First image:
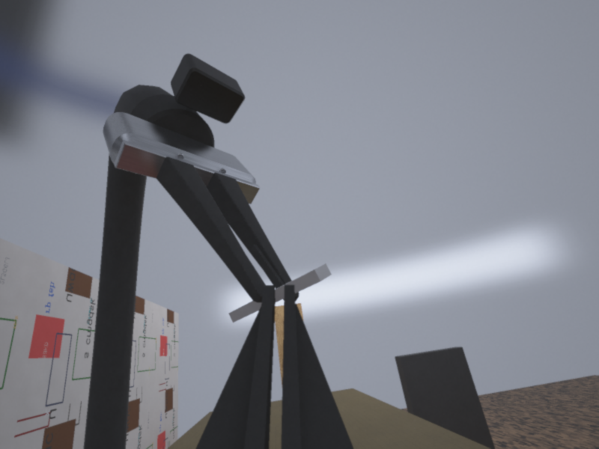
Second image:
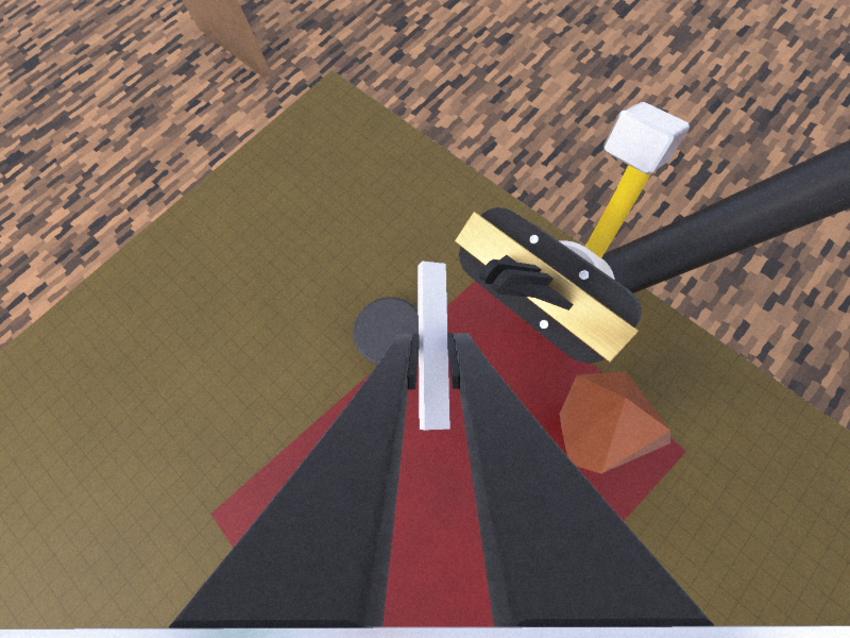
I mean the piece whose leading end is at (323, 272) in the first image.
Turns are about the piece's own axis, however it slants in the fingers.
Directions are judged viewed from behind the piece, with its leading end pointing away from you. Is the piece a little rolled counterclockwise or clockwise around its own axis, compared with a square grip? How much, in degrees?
Clockwise, 21°
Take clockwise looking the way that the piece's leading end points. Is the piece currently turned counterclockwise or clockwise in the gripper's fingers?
Clockwise
